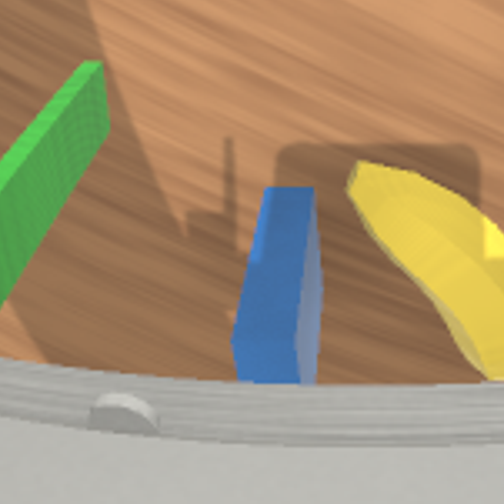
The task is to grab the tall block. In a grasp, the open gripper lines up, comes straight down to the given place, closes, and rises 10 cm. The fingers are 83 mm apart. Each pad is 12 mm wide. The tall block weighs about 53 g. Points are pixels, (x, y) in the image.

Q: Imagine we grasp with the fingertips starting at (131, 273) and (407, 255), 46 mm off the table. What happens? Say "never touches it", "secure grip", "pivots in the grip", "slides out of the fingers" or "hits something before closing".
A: secure grip
